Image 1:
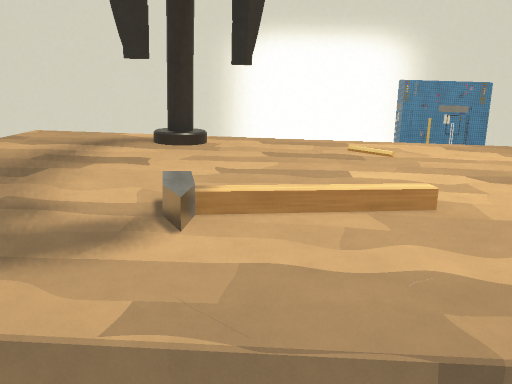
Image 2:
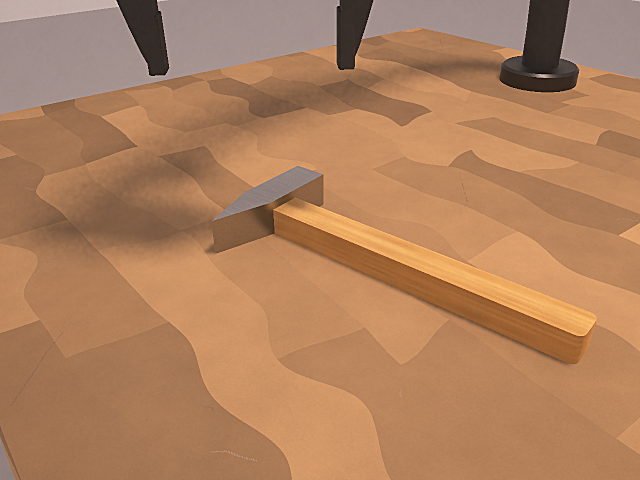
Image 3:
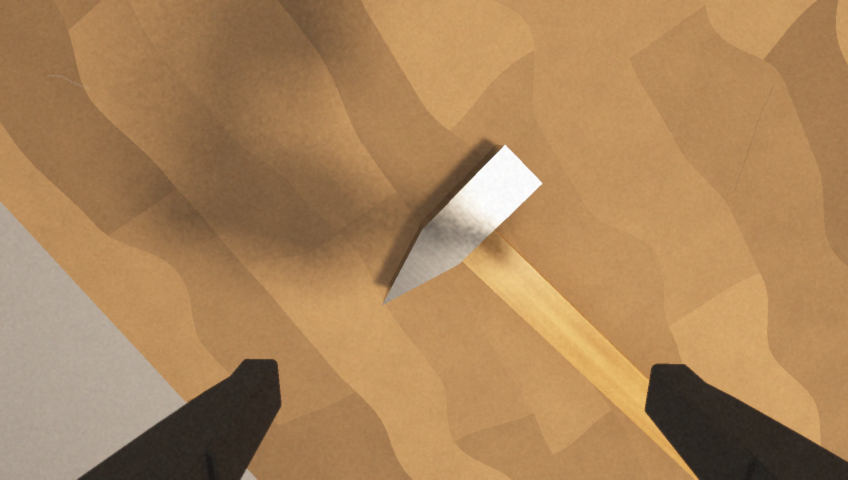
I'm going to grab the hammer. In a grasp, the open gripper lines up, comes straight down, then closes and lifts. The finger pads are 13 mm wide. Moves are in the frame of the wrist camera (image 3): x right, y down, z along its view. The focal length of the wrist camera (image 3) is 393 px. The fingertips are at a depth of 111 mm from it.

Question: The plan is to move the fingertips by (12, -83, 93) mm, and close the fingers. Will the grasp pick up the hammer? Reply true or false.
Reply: false

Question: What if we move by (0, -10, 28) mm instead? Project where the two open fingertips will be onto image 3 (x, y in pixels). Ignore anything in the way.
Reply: (309, 327) and (601, 330)

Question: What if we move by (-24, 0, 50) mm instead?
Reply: (266, 338) and (518, 341)
